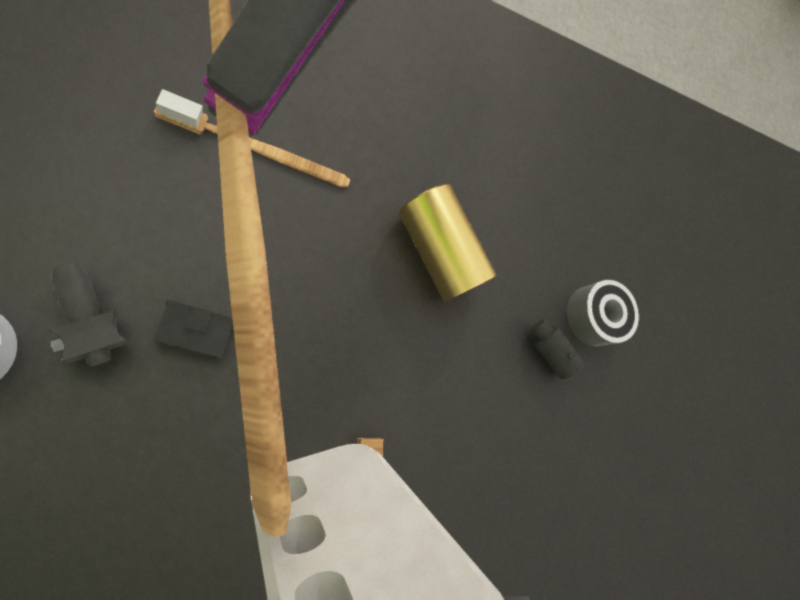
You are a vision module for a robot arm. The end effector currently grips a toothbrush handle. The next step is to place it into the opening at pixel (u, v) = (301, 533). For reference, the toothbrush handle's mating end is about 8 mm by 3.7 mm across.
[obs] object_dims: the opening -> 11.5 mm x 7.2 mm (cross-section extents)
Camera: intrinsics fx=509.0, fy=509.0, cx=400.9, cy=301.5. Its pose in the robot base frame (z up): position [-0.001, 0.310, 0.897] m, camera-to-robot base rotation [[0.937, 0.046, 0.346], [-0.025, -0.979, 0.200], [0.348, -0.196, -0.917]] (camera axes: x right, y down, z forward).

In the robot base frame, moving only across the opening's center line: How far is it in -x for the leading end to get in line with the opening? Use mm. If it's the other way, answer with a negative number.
-4.1
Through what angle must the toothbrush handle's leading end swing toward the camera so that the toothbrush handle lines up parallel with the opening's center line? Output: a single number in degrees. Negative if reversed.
-5
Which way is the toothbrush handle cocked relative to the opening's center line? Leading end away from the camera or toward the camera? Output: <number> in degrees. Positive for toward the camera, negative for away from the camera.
+5
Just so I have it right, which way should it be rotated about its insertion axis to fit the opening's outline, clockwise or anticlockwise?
Clockwise
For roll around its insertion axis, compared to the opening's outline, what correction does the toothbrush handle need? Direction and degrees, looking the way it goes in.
Clockwise 26°
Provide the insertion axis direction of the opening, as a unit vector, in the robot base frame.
[0.24, -0.93, -0.27]
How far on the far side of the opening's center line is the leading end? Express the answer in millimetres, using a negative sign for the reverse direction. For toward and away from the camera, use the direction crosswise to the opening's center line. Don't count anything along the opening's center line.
-4.9
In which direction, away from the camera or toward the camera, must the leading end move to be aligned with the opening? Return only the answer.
Away
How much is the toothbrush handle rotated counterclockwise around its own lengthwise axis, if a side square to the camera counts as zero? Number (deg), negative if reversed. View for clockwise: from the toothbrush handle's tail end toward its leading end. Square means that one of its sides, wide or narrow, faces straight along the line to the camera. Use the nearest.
+29
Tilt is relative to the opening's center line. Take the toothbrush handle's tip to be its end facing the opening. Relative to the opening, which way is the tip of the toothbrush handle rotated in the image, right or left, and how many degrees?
Left, 6 degrees
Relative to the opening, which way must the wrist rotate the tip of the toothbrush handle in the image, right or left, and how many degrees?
Right, 6 degrees
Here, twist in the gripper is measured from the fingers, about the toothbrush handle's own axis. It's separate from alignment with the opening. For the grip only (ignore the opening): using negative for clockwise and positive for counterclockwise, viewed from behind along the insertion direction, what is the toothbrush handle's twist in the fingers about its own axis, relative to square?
26°
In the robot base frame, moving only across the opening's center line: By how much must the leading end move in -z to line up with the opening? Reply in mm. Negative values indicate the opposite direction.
+4.3
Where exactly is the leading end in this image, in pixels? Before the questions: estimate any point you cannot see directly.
[274, 530]
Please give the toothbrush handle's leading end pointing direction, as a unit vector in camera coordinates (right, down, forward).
[0.09, 1.00, 0.03]
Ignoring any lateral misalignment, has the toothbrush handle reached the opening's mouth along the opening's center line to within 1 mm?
No
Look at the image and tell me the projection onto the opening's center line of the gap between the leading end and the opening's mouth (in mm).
4.7 mm
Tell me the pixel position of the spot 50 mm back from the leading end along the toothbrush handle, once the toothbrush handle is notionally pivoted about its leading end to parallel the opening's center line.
[204, 207]
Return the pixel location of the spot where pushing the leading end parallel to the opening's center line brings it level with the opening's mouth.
[279, 558]
